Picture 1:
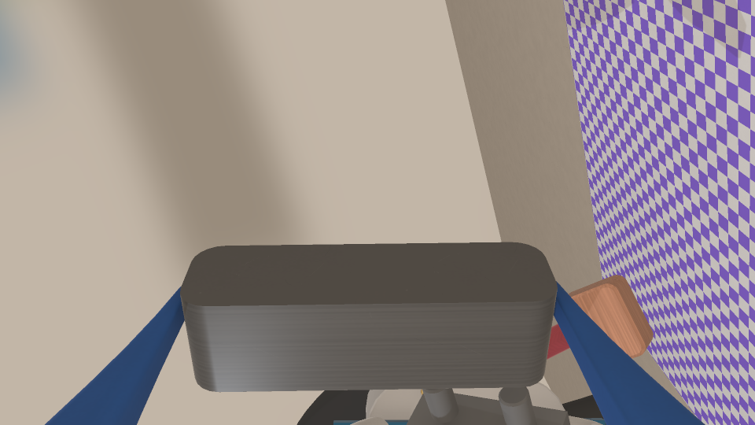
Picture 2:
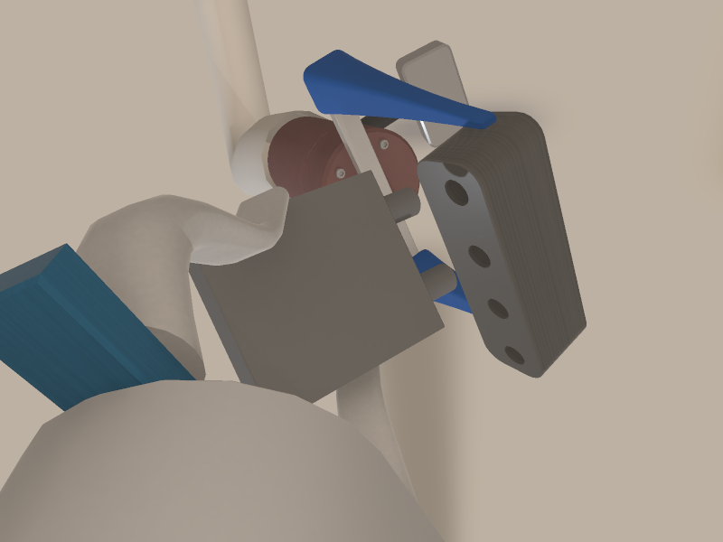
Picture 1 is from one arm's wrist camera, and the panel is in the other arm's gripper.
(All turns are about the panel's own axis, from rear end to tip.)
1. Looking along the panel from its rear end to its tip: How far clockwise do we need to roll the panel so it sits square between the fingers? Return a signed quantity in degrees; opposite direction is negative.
29

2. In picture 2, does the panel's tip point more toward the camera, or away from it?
away
